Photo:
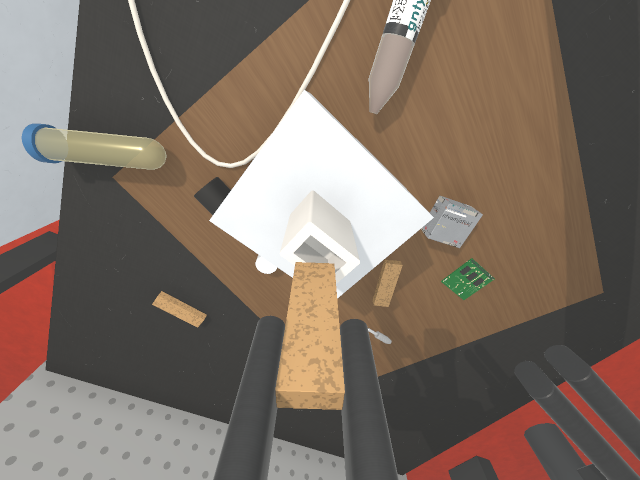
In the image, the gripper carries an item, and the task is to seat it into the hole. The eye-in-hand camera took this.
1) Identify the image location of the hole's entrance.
(320, 257)
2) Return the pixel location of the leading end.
(314, 269)
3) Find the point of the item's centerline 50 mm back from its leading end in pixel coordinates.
(311, 350)
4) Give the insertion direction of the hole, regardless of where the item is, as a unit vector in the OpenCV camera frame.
[0.01, -0.48, 0.88]
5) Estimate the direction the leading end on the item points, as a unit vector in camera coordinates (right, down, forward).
[0.01, -0.48, 0.88]
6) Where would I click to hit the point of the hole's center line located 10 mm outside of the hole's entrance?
(320, 268)
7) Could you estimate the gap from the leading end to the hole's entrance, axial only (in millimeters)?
5.9 mm
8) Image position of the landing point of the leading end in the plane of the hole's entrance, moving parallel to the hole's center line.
(314, 263)
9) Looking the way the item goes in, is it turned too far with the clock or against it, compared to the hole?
Against it
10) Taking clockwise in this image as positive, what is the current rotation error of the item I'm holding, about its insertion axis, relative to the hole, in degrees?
-38.9°
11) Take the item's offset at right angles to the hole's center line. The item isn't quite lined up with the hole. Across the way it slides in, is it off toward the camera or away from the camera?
away
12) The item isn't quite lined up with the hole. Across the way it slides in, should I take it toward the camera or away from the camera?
toward
